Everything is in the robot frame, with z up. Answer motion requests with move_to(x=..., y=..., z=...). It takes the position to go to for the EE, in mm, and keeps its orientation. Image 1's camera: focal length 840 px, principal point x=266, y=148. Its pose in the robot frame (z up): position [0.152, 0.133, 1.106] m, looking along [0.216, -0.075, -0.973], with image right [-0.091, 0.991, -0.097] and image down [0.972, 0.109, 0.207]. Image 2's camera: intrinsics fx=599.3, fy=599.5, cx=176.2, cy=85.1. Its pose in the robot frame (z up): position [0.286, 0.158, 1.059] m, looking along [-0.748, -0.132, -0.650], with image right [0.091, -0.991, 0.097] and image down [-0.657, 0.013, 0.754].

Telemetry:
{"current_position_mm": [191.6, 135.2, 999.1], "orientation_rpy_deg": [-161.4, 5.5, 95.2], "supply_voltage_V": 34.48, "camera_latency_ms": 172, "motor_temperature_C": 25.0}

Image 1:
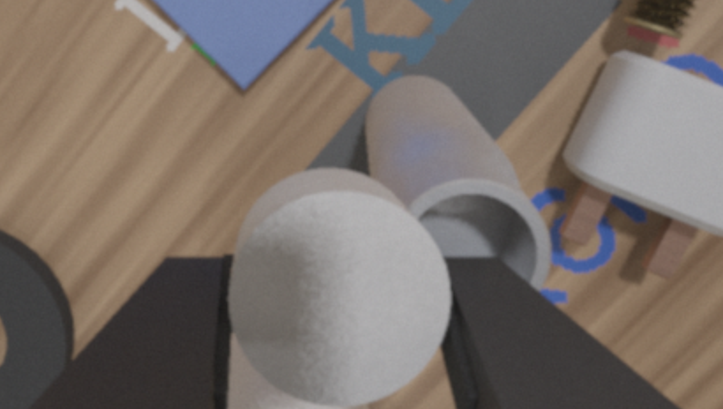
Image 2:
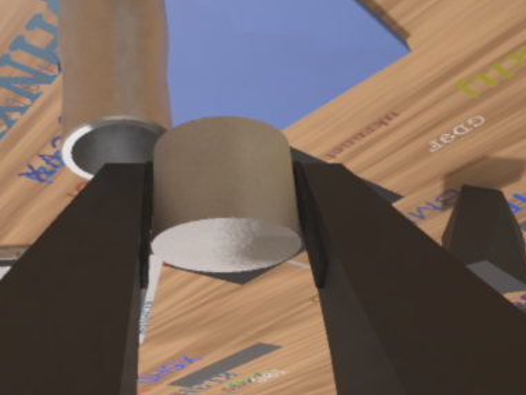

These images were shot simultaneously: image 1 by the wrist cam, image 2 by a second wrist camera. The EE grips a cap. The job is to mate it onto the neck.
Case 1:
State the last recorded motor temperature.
25.0 C
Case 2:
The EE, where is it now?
[191.6, 135.2, 999.1]
